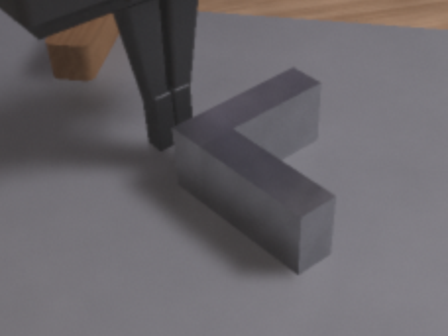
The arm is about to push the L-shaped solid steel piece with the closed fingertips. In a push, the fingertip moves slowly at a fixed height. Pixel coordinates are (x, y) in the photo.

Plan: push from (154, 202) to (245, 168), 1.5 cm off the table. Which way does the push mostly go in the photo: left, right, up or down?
right

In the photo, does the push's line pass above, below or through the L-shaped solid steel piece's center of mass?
Through it

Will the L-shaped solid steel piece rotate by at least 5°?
No
